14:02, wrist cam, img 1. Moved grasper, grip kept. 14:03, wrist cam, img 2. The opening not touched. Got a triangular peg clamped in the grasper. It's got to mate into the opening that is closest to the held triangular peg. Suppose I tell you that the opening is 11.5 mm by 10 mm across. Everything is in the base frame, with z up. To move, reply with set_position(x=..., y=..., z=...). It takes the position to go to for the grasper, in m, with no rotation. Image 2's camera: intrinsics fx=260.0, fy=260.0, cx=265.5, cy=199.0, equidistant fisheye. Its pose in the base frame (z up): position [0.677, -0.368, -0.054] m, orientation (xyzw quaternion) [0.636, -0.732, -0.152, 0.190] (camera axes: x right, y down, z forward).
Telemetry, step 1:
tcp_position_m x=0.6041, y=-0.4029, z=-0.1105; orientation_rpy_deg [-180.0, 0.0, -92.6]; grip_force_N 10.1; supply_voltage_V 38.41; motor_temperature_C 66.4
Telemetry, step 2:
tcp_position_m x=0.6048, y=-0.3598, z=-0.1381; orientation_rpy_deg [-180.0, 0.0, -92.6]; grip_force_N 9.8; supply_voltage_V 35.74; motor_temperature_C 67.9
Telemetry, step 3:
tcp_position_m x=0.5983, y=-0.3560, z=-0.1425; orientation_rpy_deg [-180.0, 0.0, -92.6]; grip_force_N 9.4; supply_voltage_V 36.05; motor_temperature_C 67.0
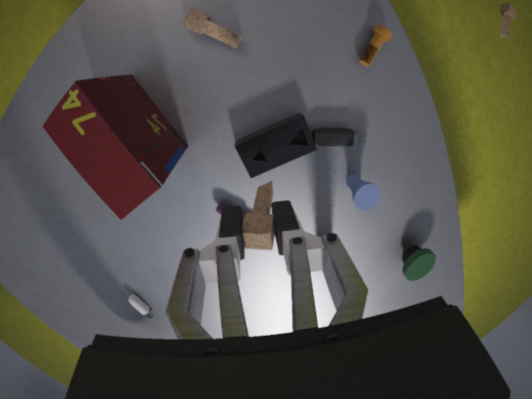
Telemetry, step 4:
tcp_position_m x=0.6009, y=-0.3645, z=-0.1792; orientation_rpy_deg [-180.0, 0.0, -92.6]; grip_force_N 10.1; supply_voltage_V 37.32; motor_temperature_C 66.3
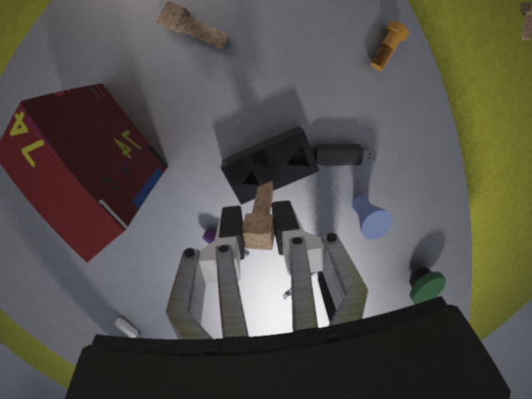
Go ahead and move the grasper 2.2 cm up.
set_position(x=0.6009, y=-0.3645, z=-0.1572)
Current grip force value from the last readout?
10.1 N
